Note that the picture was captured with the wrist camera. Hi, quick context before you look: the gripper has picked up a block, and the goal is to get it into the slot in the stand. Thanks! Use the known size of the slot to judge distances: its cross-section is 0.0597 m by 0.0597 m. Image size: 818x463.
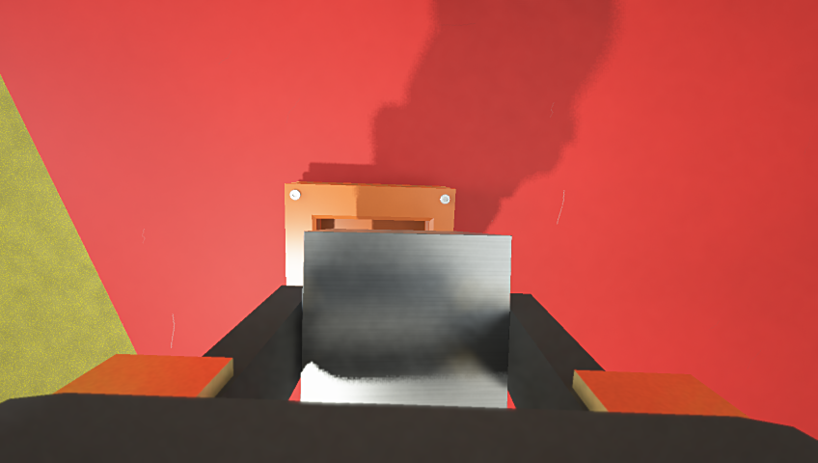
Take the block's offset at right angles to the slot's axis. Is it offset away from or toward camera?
Toward
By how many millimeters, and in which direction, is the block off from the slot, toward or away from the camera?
2 mm toward the camera
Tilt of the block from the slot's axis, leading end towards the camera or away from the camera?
away
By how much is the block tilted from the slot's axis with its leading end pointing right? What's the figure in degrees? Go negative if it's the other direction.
-1
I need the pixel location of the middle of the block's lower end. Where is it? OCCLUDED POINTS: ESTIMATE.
[394, 290]
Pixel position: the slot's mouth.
[372, 275]
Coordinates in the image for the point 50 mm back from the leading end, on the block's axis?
[402, 318]
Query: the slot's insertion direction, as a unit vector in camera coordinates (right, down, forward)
[-0.09, -0.17, 0.98]
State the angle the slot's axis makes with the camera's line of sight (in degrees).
16°
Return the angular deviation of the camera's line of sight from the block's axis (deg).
11°
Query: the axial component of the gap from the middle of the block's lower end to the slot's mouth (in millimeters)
34 mm
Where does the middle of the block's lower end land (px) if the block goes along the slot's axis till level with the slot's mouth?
[391, 269]
